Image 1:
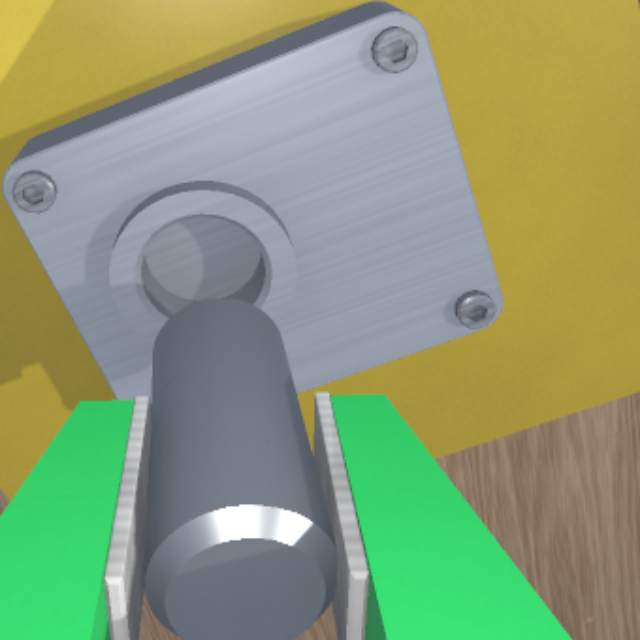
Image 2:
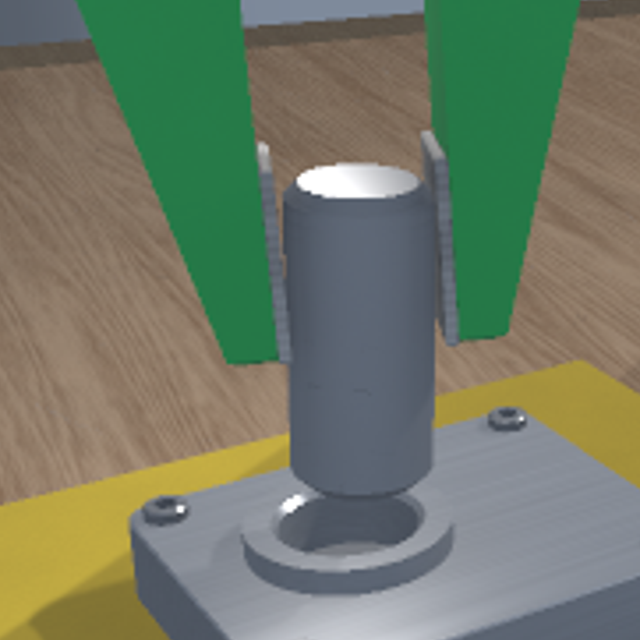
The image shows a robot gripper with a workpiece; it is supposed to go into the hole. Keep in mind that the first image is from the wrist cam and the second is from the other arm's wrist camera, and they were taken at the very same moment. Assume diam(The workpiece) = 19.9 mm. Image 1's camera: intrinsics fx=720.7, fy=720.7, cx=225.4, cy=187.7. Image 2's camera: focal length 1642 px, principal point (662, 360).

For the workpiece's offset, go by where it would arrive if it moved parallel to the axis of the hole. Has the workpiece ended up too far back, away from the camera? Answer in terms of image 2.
No
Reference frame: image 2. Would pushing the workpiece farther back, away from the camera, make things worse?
No
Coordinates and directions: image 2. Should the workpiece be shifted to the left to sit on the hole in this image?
Yes
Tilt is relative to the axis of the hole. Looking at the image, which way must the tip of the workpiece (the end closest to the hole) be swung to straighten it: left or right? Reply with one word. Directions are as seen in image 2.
right
